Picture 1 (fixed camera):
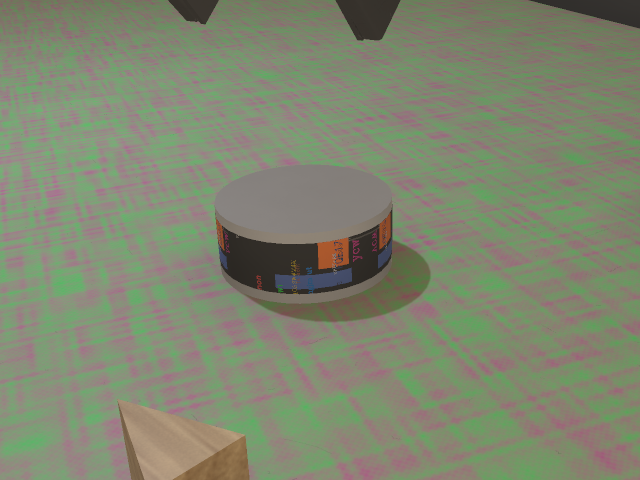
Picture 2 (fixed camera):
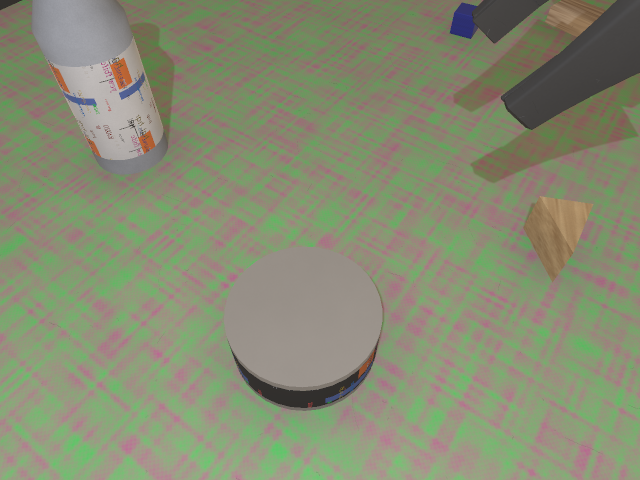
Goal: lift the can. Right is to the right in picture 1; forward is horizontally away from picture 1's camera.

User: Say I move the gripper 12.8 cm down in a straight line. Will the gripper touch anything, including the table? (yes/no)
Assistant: no
